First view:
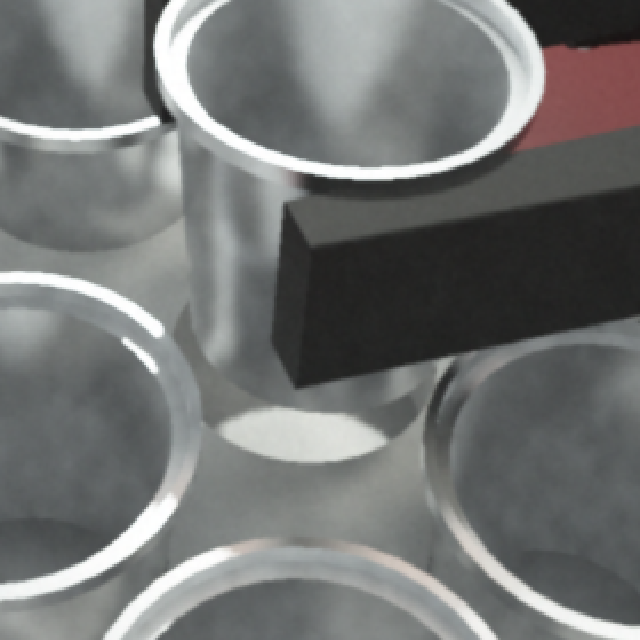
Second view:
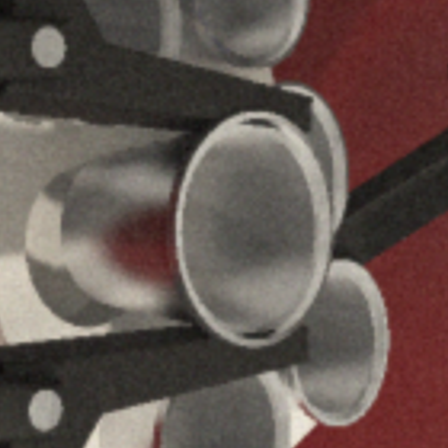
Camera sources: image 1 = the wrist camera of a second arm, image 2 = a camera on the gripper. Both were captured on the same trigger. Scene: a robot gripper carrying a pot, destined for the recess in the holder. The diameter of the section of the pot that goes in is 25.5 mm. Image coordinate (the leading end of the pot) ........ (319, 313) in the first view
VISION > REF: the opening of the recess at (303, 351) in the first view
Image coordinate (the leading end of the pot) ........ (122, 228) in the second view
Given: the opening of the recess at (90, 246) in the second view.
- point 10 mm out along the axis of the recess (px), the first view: (310, 286)
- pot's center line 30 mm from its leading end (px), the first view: (347, 72)
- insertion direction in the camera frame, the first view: [-0.04, 0.74, 0.67]
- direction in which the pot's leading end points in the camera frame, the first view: [-0.05, 0.77, 0.63]
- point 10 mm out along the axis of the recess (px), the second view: (126, 244)
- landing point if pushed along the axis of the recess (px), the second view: (90, 230)
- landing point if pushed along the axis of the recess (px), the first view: (312, 370)
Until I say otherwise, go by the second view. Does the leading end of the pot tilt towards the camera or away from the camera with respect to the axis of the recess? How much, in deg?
away, 2°
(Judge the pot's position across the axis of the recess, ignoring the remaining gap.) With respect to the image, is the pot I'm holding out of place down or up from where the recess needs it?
up
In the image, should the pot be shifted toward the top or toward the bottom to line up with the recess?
Toward the bottom
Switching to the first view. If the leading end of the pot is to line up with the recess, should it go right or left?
left
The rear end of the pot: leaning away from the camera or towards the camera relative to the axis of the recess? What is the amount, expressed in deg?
away, 3°
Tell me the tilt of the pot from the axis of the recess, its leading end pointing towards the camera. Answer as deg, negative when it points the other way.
3
